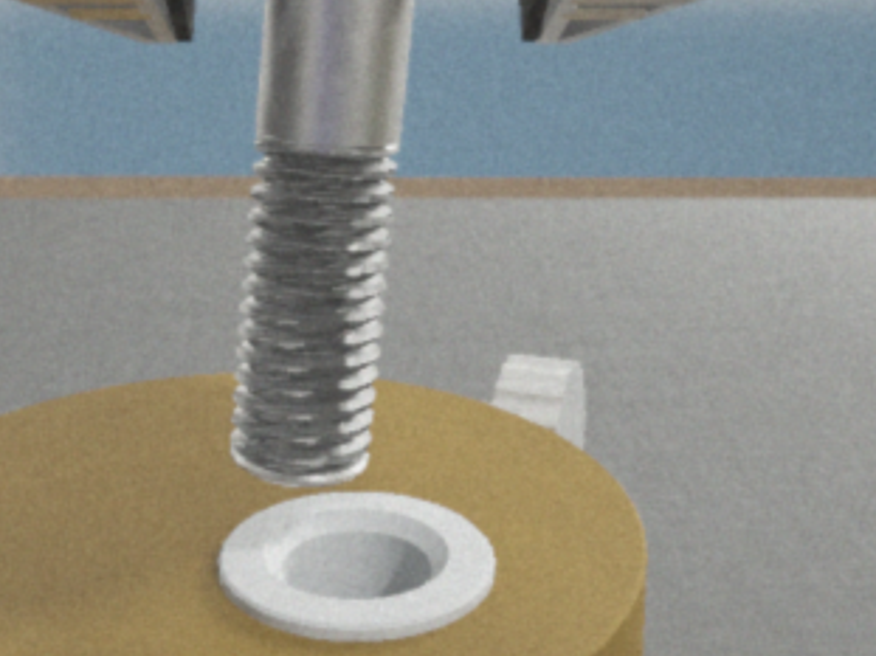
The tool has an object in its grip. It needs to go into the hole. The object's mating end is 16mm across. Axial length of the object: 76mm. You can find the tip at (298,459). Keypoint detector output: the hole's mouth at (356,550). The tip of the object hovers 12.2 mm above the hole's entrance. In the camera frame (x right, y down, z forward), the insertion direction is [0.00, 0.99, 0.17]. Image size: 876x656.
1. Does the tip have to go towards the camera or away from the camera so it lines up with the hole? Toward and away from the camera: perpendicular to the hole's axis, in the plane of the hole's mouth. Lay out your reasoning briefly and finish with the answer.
Tip at (298,459), hole at (356,550)
Gap along the axis ≈ 12.2 mm
Pushed straight in, it lands at (299,560)
Its miss has a component of 8.8 px towards the camera
Scale that way ≈ 4.28 px/mm
Offset = 8.8 / 4.28 = 2.1 mm
Answer: Away
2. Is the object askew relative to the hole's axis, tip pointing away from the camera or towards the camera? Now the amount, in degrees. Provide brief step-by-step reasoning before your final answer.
If it were straight, the object would be seen about 67° from end-on
It's seen about 67° from end-on
Its top leans 67 - 67 = 0°
Answer: 0 deg
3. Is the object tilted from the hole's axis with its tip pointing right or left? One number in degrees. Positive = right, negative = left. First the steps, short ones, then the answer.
Tip at (298,459)
50 mm back along its center line: (339,11)
If it were straight, that would be at (294,9)
The difference has a component of 44.6 px right
At about 9.51 px/mm, that's 44.6 / 9.51 = 4.7 mm
Its top leans asin(4.7 / 50) = 5° that way, so its tip points left
Answer: -5
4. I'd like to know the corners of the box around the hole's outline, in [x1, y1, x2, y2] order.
[280, 516, 431, 589]
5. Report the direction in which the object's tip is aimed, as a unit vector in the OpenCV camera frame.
[-0.09, 0.98, 0.16]
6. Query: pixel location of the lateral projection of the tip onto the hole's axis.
(356,451)
